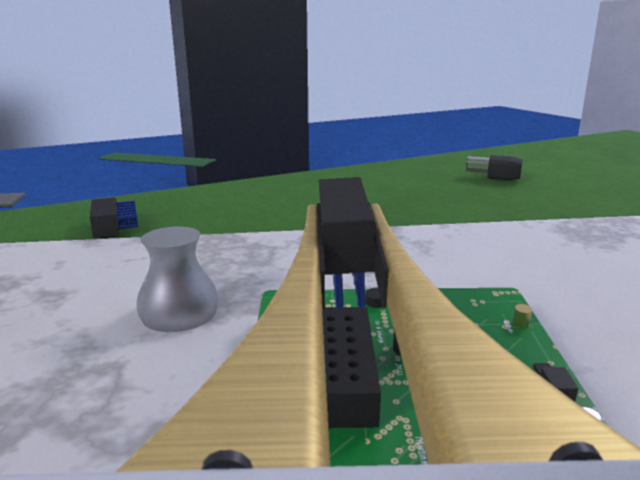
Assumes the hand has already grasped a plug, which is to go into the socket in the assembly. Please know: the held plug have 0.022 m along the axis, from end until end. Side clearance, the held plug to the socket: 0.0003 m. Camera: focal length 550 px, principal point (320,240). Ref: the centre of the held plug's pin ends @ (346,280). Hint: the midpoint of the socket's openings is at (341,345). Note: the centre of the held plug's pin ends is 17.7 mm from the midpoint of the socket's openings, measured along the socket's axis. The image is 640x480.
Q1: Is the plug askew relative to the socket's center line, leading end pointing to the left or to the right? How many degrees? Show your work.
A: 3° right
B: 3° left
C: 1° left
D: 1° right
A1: Leading end at (346,280)
20 mm back along its center line: (343,206)
If it were straight, that would be at (348,207)
The difference has a component of 4.4 px to the left
At about 4.19 px/mm, that's 4.4 / 4.19 = 1.1 mm
Its tail end leans asin(1.1 / 20) = 3° that way, so its leading end points to the right
Answer: A
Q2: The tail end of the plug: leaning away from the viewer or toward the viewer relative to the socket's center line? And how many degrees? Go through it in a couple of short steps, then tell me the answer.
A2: Leading end at (346,280)
20 mm back along its center line: (343,206)
If it were straight, that would be at (348,207)
The difference has a component of 1.2 px away from the viewer
At about 1.58 px/mm, that's 1.2 / 1.58 = 0.8 mm
Its tail end leans asin(0.8 / 20) = 2° that way, so its leading end points toward the viewer
Answer: Away, 2°
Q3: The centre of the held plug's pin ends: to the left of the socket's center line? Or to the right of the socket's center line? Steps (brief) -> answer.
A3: Leading end at (346,280), socket at (341,345)
Gap along the axis ≈ 17.7 mm
Pushed straight in, it lands at (345,337)
Its miss has a component of 3.8 px to the right
Scale that way ≈ 3.78 px/mm
Offset = 3.8 / 3.78 = 1.0 mm
Answer: Right
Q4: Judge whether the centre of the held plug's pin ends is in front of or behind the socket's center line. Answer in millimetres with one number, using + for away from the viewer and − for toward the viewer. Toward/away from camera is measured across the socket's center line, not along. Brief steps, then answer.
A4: Leading end at (346,280), socket at (341,345)
Gap along the axis ≈ 17.7 mm
Pushed straight in, it lands at (345,337)
Its miss has a component of 7.8 px away from the viewer
Scale that way ≈ 2.26 px/mm
Offset = 7.8 / 2.26 = 3.5 mm
Answer: +3.5
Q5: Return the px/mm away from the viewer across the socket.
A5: 2.3
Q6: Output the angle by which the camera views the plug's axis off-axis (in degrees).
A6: 62°
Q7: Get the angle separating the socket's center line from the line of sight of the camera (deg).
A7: 53°
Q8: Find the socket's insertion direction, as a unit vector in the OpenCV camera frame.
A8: [0.01, 0.90, 0.43]
